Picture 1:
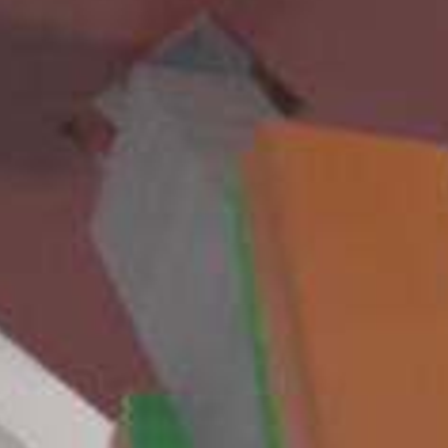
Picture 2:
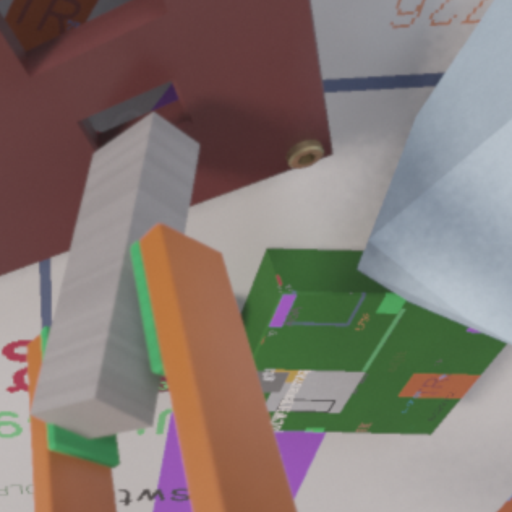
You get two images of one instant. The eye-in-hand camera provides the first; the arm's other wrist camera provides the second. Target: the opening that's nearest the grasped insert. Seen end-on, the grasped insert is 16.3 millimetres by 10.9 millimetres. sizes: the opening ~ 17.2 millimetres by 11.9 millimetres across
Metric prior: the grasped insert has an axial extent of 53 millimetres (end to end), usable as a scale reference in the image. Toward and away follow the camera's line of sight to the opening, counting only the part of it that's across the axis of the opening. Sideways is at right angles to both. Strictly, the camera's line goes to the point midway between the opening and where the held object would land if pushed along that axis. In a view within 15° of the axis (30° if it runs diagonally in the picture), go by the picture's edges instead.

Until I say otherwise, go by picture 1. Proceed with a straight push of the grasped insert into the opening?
No. Tilt the grasped insert's rear end 19 deg left and 9 deg away from the camera, pivoting on its leading end. Twist it 31 deg clockwise, as seen from its rear end. Then guide it straight in.
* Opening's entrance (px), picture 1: [179, 116]
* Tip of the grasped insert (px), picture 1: [170, 157]
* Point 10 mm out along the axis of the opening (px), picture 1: [172, 182]
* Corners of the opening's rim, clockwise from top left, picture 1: [66, 126], [207, 19], [296, 105], [154, 204]
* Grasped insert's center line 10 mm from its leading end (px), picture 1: [204, 212]
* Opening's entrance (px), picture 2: [135, 122]
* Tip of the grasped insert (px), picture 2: [144, 149]
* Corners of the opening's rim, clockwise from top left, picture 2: [81, 122], [172, 83], [188, 123], [103, 158]
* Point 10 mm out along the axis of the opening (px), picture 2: [147, 164]
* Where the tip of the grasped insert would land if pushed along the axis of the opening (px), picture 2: [137, 123]
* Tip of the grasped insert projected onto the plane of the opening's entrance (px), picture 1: [175, 116]
